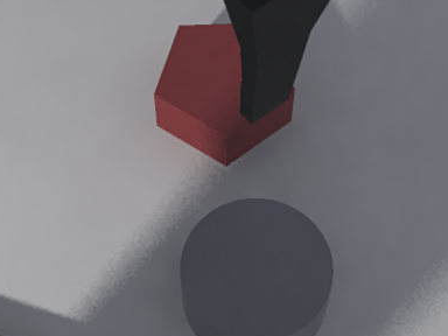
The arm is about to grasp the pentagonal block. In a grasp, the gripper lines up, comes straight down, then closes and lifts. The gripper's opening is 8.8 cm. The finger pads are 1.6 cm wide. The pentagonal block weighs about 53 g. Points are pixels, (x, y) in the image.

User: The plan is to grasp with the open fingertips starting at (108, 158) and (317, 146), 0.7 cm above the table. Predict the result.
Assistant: A finger catches its edge, and pushes it aside.
